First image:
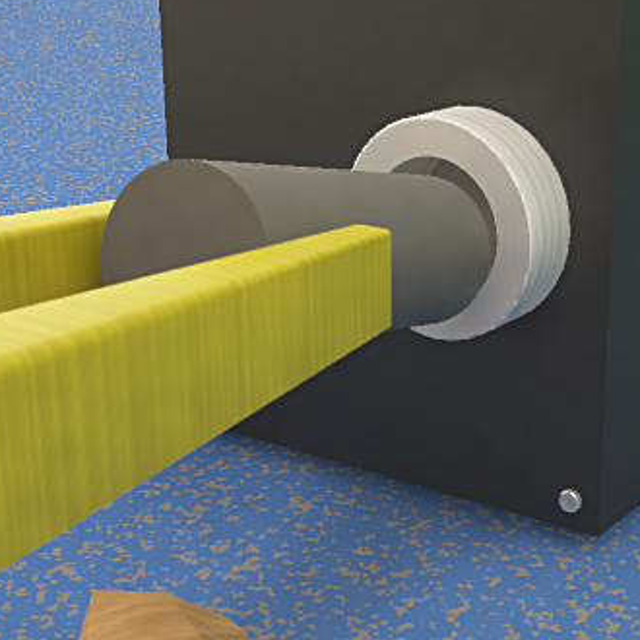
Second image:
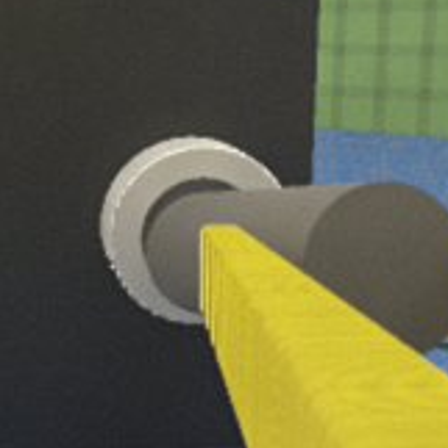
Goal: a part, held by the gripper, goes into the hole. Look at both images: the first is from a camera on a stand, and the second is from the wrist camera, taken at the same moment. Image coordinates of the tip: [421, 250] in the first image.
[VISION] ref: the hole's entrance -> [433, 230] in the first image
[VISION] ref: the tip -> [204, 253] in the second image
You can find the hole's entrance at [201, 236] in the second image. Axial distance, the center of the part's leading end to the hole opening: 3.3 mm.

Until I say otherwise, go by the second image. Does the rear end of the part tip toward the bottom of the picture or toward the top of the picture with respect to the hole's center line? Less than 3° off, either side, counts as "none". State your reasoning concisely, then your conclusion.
Tip at [204, 253]
50 mm back along its center line: [330, 266]
If it were straight, that would be at [283, 340]
The difference has a component of 70.9 px toward the top of the picture
At about 6.48 px/mm, that's 70.9 / 6.48 = 10.9 mm
Its rear end leans asin(10.9 / 50) = 13° that way, so its tip points toward the bottom of the picture
Answer: up
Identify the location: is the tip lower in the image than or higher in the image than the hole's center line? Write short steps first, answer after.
Tip at [204, 253], hole at [201, 236]
Gap along the axis ≈ 3.3 mm
Pushed straight in, it lands at [200, 249]
Its miss has a component of 12.3 px toward the bottom of the picture
Scale that way ≈ 4.78 px/mm
Offset = 12.3 / 4.78 = 2.6 mm
Answer: lower
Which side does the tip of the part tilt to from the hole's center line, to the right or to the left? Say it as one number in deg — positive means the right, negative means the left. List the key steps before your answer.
Tip at [204, 253]
50 mm back along its center line: [330, 266]
If it were straight, that would be at [283, 340]
The difference has a component of 45.8 px to the right
At about 6.75 px/mm, that's 45.8 / 6.75 = 6.8 mm
Its rear end leans asin(6.8 / 50) = 8° that way, so its tip points to the left
Answer: -8
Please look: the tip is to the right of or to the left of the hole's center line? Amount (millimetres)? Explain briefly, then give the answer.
Tip at [204, 253], hole at [201, 236]
Gap along the axis ≈ 3.3 mm
Pushed straight in, it lands at [200, 249]
Its miss has a component of 0.2 px to the left
Scale that way ≈ 4.94 px/mm
Offset = 0.2 / 4.94 = 0.0 mm
Answer: 0.0 mm
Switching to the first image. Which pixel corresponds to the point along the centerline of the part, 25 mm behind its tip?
[346, 253]
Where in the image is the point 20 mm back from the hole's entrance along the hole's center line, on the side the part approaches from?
[358, 257]
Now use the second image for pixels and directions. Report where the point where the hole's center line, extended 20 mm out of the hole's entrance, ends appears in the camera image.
[226, 263]
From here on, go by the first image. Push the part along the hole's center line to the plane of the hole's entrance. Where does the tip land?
[433, 246]
